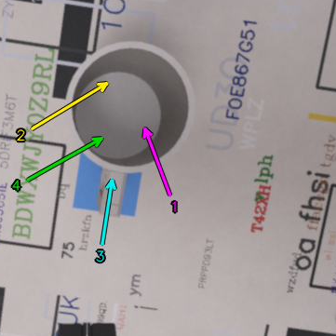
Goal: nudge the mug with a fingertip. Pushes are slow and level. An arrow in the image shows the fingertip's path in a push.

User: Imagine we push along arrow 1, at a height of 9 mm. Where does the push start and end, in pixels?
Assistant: From (169, 194) to (145, 129)

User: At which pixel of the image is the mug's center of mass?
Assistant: (120, 123)

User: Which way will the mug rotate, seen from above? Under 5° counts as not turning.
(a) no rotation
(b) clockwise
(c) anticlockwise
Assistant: c
